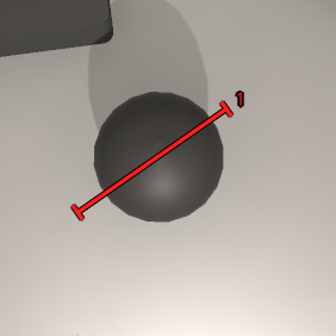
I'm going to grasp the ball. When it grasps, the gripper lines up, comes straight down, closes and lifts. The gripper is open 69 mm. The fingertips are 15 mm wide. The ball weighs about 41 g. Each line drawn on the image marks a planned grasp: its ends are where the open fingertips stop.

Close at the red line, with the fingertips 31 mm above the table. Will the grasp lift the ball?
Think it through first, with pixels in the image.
Open fingertips: [77, 212] and [226, 108]
Way in: clear.
The fingers overlap it by 20 mm from their tips.
Width at the pads: 48 mm
Once gripped, the pads press on it about 10° from head-on.
Weight: about 41 g
Center of mass: [158, 157], 1 mm horizontally from the middle of where it's gripped
The pads can hold that.
Answer: Yes.
